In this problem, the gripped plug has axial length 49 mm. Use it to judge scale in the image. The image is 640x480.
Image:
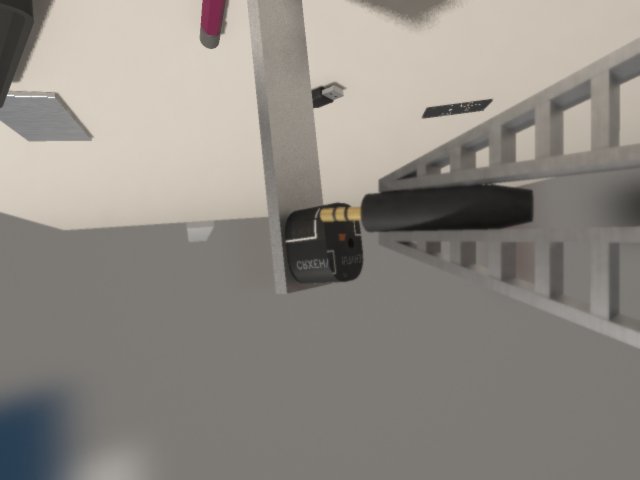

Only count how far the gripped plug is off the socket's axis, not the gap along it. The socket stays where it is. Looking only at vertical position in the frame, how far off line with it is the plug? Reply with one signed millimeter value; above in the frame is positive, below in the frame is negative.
+10 mm
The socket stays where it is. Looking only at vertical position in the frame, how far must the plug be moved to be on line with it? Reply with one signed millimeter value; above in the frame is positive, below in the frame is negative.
-10 mm
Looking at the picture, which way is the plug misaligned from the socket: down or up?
Up
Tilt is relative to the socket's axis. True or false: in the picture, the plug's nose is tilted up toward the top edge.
True
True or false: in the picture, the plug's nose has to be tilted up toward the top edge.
False
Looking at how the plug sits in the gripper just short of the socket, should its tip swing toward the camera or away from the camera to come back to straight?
Its tip should swing 2° away from the camera.
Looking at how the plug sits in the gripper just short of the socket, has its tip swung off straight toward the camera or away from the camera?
Its tip has swung 2° toward the camera.
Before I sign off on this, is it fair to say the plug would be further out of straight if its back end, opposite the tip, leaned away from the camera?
Yes
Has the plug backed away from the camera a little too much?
No
